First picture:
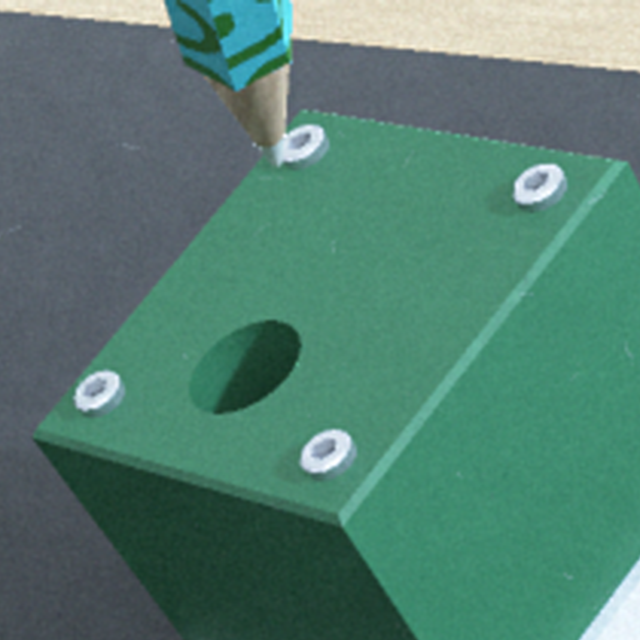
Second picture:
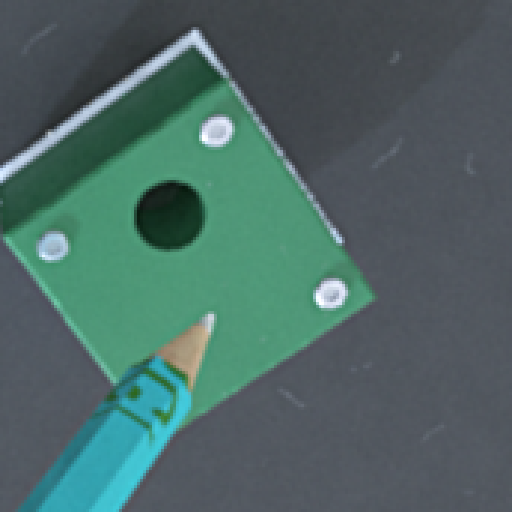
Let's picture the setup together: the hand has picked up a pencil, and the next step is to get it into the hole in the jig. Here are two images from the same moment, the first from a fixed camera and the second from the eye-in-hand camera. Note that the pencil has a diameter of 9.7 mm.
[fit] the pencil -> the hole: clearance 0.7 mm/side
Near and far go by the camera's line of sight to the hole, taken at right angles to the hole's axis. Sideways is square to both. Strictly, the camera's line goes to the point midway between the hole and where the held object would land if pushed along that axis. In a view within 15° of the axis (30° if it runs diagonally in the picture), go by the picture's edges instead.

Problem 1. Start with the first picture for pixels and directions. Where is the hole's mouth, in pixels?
[244, 366]
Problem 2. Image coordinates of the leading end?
[276, 161]
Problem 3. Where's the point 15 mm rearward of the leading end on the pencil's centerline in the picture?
[249, 71]
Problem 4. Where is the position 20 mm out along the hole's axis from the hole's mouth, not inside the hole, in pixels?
[133, 199]
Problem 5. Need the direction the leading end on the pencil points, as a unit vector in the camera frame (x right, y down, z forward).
[0.10, 0.25, 0.96]
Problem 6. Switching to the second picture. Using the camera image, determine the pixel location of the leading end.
[211, 316]
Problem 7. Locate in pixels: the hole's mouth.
[170, 215]
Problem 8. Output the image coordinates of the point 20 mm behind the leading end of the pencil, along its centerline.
[161, 385]
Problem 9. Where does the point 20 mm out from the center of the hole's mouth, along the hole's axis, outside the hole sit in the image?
[190, 255]
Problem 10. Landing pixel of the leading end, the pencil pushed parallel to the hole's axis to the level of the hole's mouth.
[197, 287]
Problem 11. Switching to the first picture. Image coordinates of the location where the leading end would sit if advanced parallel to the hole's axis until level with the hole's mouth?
[346, 275]
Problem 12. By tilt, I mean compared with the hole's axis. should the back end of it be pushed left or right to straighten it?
left
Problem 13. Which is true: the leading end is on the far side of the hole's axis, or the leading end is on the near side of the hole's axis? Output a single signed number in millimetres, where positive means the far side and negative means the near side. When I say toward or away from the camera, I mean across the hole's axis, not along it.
3.1
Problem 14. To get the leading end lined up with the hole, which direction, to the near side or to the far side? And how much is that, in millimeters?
3.1 mm to the near side
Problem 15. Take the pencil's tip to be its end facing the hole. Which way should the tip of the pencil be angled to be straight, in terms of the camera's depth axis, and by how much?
Toward the camera, 30°
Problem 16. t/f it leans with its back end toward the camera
true
